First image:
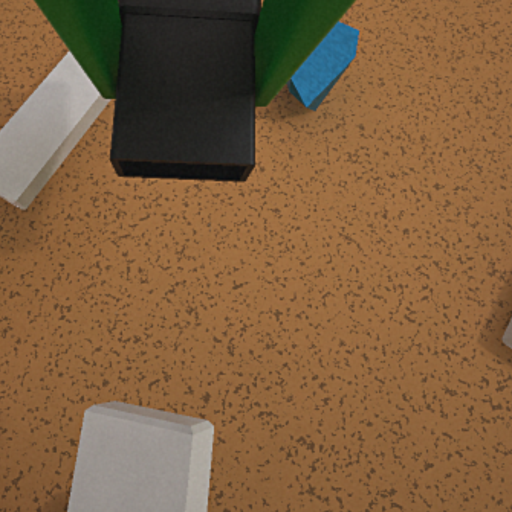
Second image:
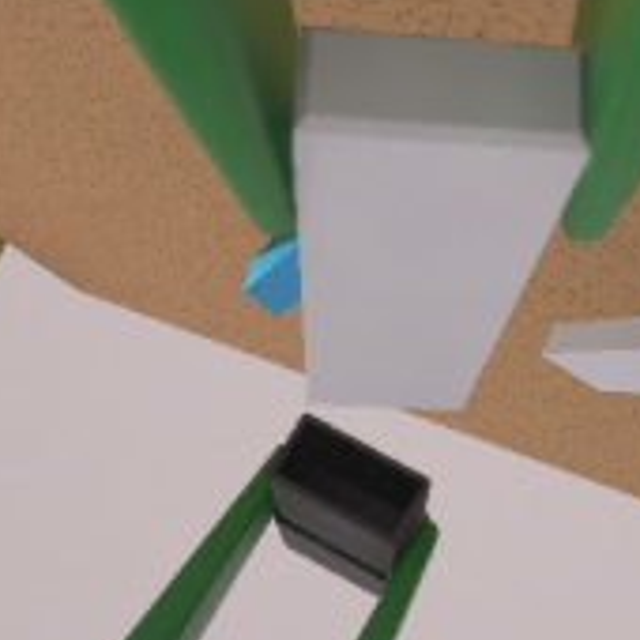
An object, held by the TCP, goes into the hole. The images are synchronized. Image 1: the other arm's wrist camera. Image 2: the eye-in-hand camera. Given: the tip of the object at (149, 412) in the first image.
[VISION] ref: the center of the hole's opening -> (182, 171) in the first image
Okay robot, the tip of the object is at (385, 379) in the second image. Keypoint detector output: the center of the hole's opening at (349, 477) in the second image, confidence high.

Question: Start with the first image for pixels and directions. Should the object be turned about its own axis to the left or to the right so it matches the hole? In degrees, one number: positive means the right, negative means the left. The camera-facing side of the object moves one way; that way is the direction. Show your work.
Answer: Across its tip, its midline runs from (104, 402) to (199, 423)
Matched to the hole, that would run from (94, 406) to (204, 418)
So it's rolled about 28° to the left
=> 28

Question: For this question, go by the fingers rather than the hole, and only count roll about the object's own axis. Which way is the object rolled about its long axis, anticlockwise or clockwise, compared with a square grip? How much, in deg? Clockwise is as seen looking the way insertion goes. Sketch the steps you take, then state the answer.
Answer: Across its tip, its midline runs from (104, 402) to (199, 423)
Square in the fingers, that would run from (104, 402) to (199, 423)
So it's rolled about 0°
=> 0°

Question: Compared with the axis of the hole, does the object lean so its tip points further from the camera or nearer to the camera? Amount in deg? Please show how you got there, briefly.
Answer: Tip at (149, 412)
10 mm back along its center line: (142, 471)
If it were straight, that would be at (146, 470)
The difference has a component of 1.0 px nearer to the camera
At about 2.01 px/mm, that's 1.0 / 2.01 = 0.5 mm
Its back end leans asin(0.5 / 10) = 3° that way, so its tip points further from the camera
=> 3° further

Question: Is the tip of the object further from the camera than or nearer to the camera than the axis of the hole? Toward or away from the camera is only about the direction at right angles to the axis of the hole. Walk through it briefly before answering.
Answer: The first image: tip at (149, 412), hole at (182, 171)
The second image: tip at (385, 379), hole at (349, 477)
Let g be the gap along the axis, d the offset away from the first image's camera, and s the offset to the right in the first image
s ≈ -4.3 mm
In the first image it looks 48.2 mm out along the axis: 0.97 g + 0.26 d + 0.01 s = 48.2
In the second image it looks 14.9 mm out along the axis: 0.26 g + 0.78 d + 0.57 s = 14.9
Solving: g = 48.1 mm, d = 6.2 mm
=> Further
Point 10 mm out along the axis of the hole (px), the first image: (180, 216)
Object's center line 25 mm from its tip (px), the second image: (395, 331)
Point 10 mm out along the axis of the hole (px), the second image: (348, 463)
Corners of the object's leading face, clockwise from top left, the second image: (317, 353), (454, 359), (453, 405), (314, 400)
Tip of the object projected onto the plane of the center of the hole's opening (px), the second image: (383, 462)
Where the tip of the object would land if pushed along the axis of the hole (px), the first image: (163, 176)
